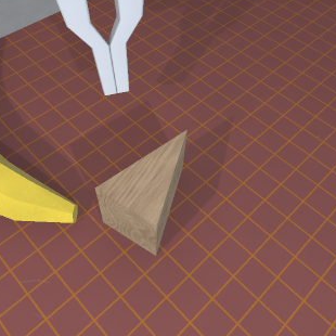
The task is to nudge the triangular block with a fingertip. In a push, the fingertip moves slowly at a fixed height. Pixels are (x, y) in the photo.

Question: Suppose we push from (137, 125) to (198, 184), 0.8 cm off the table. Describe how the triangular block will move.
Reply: It slides, and turns clockwise by about 35° (seen from above).
